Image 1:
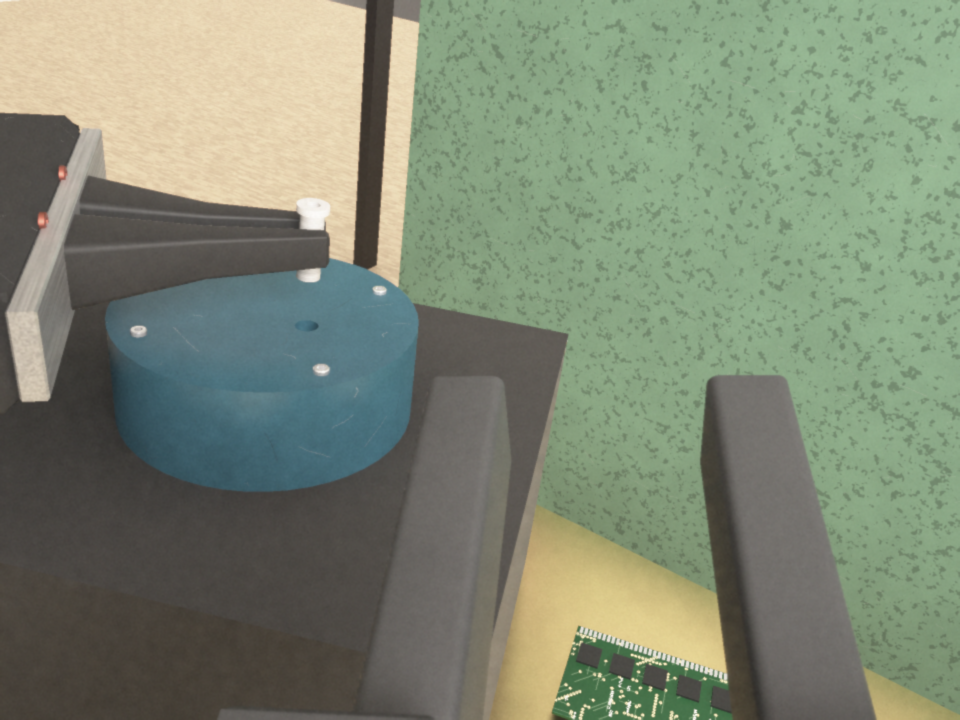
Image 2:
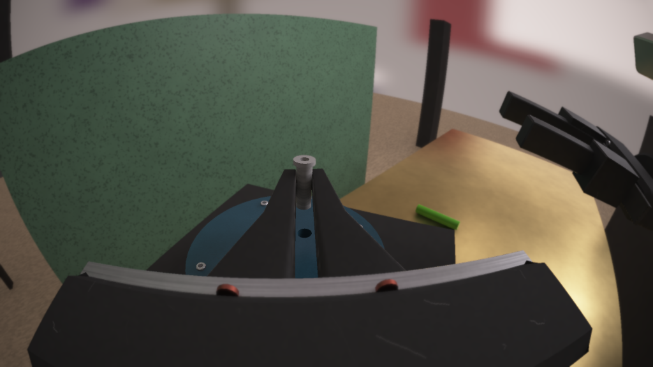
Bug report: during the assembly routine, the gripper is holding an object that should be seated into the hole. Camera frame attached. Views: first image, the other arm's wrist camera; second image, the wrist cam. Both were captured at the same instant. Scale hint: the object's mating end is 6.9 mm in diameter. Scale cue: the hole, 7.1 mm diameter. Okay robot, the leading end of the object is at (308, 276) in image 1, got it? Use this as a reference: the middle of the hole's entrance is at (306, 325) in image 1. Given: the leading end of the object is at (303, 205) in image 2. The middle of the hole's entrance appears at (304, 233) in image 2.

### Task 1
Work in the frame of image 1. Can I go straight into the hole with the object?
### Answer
No. Swing the object's top 3° left, pivoting on its tip. Then guide it straight in.
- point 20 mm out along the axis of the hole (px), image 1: (308, 265)
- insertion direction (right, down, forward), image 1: [-0.12, 0.86, 0.49]
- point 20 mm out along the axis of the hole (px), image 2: (303, 199)
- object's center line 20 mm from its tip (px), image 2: (304, 165)
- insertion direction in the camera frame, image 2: [-0.03, 0.87, 0.49]
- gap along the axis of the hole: 16.4 mm
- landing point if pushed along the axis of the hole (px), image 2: (304, 233)
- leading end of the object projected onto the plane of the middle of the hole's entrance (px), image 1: (306, 325)
